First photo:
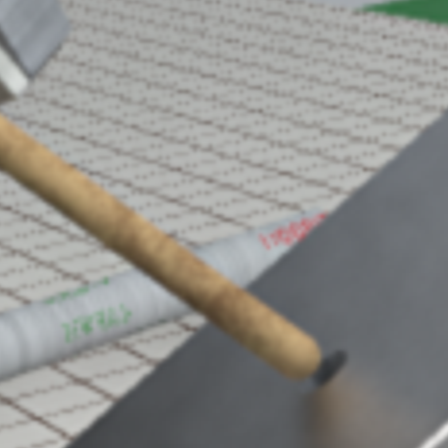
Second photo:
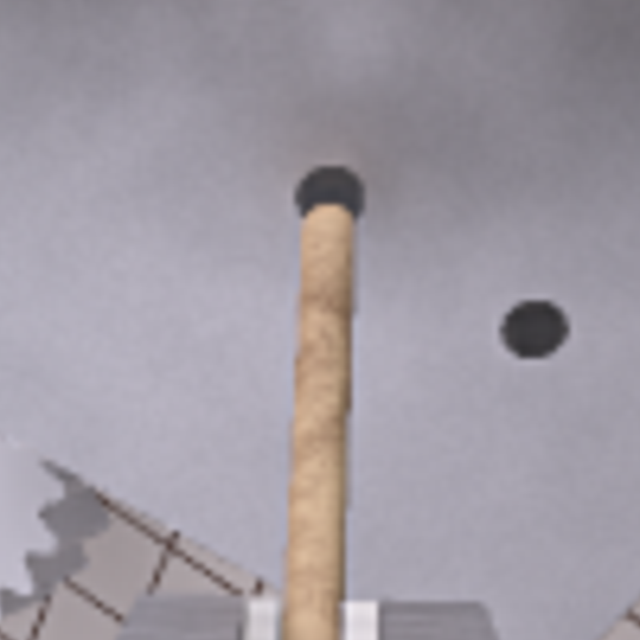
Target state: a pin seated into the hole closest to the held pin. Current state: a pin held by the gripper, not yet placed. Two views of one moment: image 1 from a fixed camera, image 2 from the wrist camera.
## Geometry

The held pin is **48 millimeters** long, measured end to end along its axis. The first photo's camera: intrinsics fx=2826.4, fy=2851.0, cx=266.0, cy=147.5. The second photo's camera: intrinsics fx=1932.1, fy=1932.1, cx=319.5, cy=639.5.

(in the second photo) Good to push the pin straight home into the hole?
No. Swing the pin's rear end 25° closer to the camera, pivoting on its tip. Shift the pin 0.09 cm closer to the camera. Then push it straight in.
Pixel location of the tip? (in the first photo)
[315, 370]
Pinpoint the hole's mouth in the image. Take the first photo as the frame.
[323, 371]
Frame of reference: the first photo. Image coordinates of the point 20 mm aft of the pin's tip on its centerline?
[131, 237]
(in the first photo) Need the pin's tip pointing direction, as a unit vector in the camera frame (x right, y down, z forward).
[0.81, 0.58, -0.07]
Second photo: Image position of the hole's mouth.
[330, 198]
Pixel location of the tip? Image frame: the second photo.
[330, 211]
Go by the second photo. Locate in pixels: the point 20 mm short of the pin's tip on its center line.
[320, 437]
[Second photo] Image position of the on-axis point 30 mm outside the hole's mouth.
[316, 411]
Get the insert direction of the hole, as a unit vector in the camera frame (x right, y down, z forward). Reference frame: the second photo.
[0.03, -0.62, 0.78]
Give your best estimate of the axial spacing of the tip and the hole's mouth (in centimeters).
0.04
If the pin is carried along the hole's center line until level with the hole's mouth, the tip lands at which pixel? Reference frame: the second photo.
[330, 209]
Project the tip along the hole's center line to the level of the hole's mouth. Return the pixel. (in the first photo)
[317, 373]
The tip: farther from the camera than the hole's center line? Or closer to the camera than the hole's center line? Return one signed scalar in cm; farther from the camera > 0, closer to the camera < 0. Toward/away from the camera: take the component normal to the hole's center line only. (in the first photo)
0.07
